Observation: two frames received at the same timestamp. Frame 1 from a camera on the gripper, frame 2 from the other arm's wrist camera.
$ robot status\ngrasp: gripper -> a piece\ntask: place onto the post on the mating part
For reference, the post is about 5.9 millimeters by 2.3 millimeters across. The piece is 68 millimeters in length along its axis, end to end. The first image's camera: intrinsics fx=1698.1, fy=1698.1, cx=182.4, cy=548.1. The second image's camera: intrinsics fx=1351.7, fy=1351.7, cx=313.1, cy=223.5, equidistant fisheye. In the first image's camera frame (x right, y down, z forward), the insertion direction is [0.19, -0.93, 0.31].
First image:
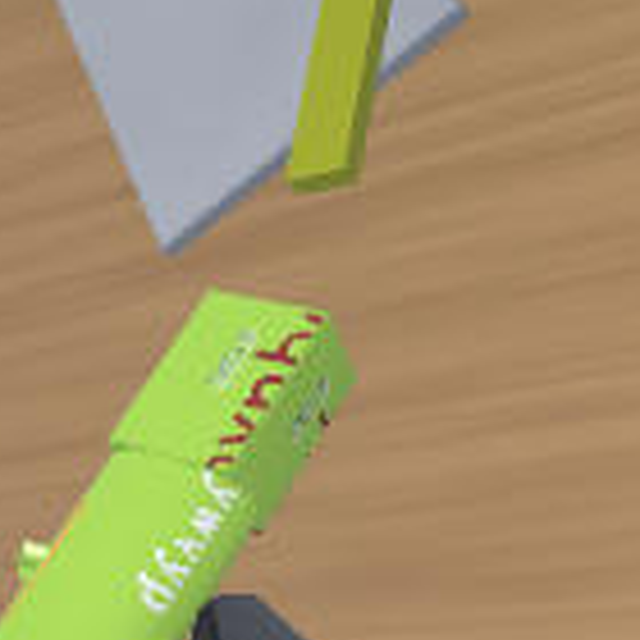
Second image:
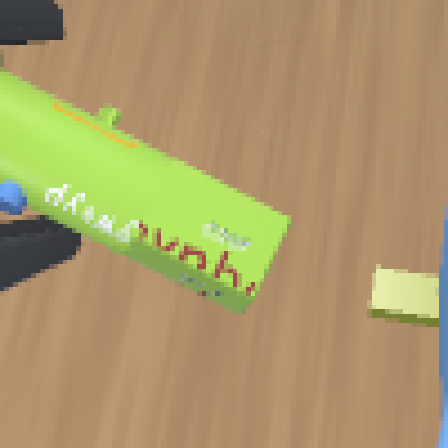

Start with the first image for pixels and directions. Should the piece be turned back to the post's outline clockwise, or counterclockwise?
counterclockwise
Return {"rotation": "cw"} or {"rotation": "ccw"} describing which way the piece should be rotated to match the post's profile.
{"rotation": "ccw"}
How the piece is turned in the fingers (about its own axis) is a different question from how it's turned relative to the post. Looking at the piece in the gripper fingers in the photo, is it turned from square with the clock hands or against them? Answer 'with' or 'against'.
against
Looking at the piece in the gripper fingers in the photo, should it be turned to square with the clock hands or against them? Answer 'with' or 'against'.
with
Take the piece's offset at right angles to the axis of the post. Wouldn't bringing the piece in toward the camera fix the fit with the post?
Yes
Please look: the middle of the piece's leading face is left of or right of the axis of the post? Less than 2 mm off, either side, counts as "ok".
ok
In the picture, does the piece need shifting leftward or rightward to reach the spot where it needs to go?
It needs shifting rightward.
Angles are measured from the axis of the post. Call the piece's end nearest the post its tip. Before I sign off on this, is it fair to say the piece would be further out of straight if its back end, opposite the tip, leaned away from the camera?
No
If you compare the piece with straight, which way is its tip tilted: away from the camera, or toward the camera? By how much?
Away from the camera, 7 degrees
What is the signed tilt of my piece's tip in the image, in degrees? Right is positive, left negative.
19°
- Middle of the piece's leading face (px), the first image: [283, 333]
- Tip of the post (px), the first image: [321, 182]
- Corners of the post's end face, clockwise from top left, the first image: [284, 181], [343, 168], [358, 183], [299, 195]
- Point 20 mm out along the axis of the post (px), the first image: [278, 397]
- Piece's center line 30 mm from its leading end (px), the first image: [95, 623]
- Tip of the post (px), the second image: [372, 291]
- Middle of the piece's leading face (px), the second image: [266, 267]
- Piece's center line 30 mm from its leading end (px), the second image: [54, 157]
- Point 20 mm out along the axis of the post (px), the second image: [214, 265]
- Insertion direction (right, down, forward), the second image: [0.99, 0.16, -0.04]
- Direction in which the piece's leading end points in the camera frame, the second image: [0.88, 0.46, 0.09]
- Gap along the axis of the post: 1.35 cm
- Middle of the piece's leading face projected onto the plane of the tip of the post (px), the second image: [373, 285]
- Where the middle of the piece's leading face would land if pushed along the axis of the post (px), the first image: [311, 191]
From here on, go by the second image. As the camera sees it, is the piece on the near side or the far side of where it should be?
the far side
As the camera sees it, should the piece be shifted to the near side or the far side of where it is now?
the near side
